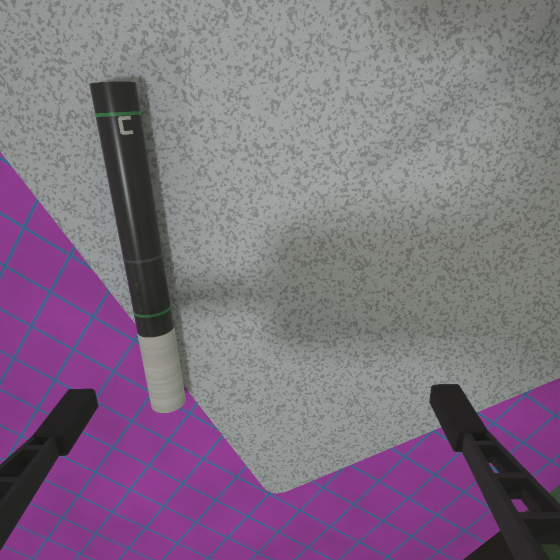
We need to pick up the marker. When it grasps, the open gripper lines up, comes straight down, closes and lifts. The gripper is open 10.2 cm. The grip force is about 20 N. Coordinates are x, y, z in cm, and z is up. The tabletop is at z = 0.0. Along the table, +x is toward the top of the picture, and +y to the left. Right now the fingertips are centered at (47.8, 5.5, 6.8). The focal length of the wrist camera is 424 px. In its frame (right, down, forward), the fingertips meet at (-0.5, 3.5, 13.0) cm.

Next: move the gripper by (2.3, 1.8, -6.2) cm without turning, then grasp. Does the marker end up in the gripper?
Yes

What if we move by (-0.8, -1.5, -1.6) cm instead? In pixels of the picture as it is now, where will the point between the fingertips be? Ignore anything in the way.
(306, 386)

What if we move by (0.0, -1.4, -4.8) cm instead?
(301, 322)

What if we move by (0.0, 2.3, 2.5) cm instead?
(166, 456)

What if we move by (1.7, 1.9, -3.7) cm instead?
(216, 294)

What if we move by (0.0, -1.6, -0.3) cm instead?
(315, 390)

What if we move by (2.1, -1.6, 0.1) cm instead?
(316, 337)
